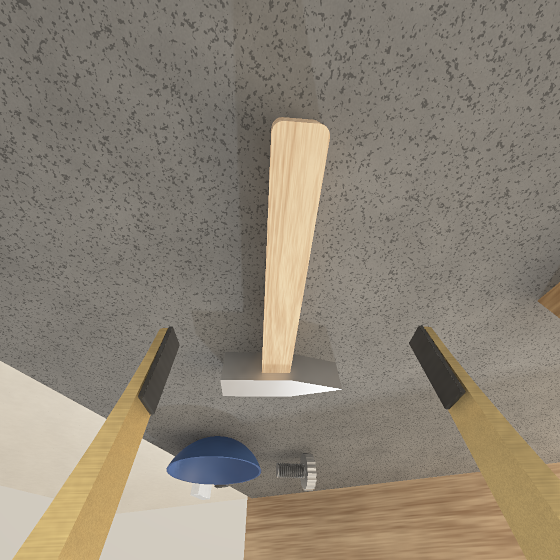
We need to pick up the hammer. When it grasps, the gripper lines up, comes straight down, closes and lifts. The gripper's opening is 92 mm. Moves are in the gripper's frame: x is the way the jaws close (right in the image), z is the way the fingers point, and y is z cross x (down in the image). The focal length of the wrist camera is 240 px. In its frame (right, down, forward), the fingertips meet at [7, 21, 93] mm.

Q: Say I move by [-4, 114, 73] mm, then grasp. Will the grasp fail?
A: No

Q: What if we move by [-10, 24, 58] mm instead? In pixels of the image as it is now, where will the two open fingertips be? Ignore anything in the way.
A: [199, 286] and [343, 286]

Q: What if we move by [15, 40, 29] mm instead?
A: [235, 340] and [391, 339]

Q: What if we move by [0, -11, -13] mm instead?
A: [155, 346] and [443, 344]

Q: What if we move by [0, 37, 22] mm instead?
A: [205, 348] and [371, 346]

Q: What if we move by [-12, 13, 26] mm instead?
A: [175, 310] and [357, 310]

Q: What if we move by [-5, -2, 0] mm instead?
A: [162, 332] and [402, 330]

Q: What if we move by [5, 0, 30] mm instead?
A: [206, 285] and [394, 286]
